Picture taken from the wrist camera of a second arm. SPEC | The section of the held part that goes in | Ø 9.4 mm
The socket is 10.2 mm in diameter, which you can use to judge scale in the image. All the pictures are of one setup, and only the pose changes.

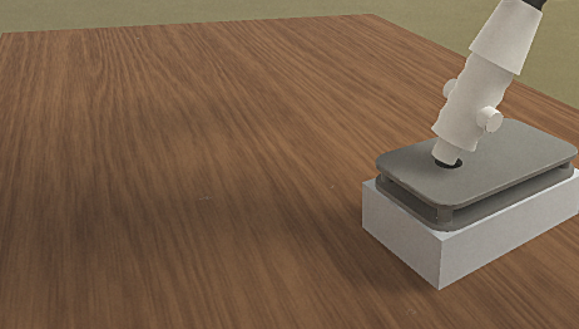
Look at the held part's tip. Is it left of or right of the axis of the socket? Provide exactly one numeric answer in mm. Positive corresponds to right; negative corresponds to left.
-2.2

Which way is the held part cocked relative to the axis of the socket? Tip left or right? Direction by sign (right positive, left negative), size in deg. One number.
-23.1

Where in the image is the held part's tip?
[442, 158]

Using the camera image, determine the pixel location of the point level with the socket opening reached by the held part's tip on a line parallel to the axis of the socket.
[442, 163]

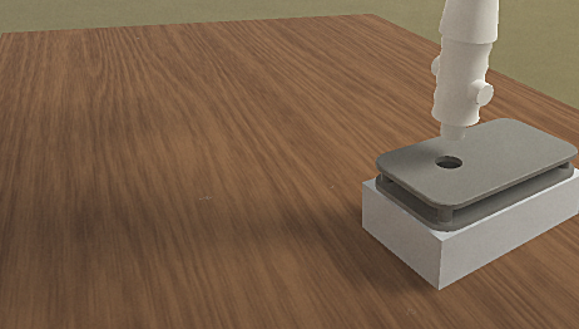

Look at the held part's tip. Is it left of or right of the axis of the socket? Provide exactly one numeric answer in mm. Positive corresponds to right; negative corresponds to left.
0.5

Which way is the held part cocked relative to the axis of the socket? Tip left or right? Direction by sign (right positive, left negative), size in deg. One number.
-4.0

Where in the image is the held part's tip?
[452, 134]

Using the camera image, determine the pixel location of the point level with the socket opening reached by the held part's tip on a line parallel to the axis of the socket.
[450, 154]

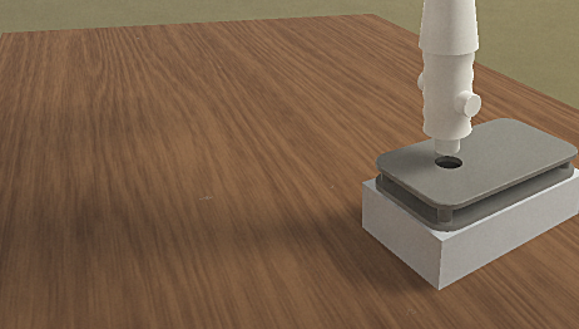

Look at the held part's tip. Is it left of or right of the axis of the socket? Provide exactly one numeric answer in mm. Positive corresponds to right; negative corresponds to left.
-1.0

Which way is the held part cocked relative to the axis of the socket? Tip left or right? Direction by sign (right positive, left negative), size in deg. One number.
2.7

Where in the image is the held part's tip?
[446, 149]

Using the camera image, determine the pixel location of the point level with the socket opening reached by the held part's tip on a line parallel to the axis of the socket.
[446, 159]

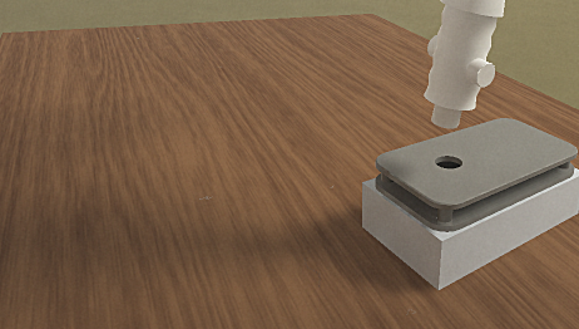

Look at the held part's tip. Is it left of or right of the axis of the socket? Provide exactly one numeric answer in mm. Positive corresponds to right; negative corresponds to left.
-2.4

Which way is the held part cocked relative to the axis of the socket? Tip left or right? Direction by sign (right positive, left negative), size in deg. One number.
-8.8

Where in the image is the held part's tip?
[444, 123]

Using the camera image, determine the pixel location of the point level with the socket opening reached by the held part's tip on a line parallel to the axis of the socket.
[441, 172]
